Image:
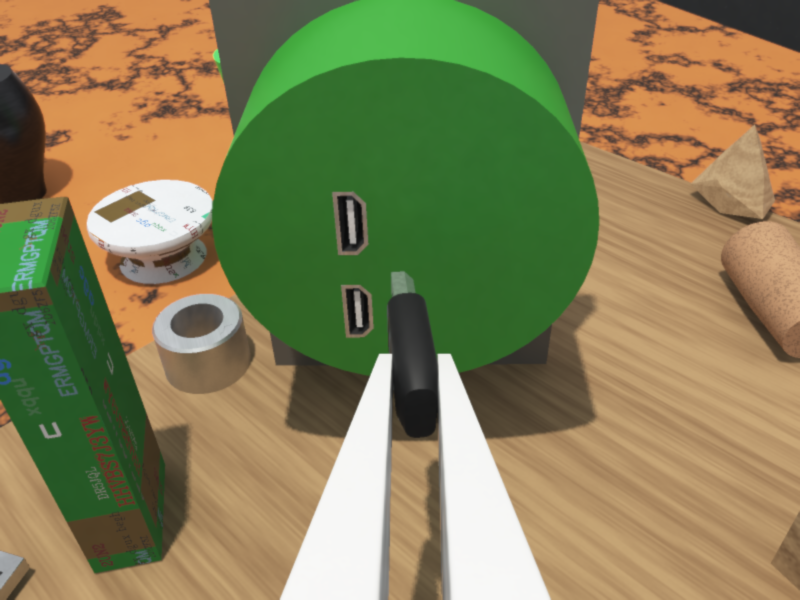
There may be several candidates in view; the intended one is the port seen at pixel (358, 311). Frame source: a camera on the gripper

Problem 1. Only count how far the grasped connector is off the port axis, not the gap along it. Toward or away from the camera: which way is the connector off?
Toward the camera
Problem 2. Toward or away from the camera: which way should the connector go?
Away from the camera
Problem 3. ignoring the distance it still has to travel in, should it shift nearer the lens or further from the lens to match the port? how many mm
further from the lens, 16.5 mm
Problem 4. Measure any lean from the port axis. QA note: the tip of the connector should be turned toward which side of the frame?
Right
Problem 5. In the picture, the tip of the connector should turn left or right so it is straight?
right
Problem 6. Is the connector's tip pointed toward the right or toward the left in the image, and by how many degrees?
Toward the left, 6°
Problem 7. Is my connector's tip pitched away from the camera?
Yes.
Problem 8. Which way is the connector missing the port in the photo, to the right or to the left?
It's missing it to the right.
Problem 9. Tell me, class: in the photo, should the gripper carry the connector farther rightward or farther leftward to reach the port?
It should carry it farther leftward.
